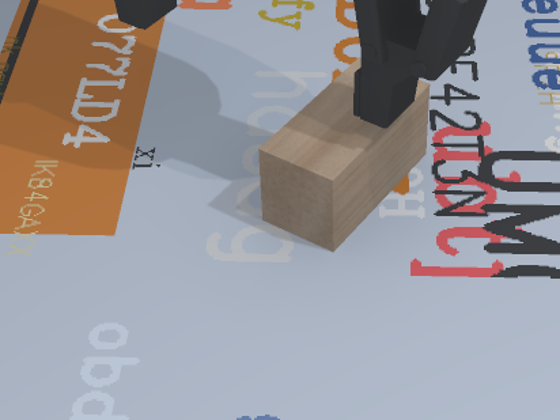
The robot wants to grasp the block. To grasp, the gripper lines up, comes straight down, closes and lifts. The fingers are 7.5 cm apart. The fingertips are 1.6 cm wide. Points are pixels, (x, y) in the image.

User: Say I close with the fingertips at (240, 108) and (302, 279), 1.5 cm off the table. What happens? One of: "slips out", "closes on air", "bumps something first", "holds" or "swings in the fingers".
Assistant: slips out
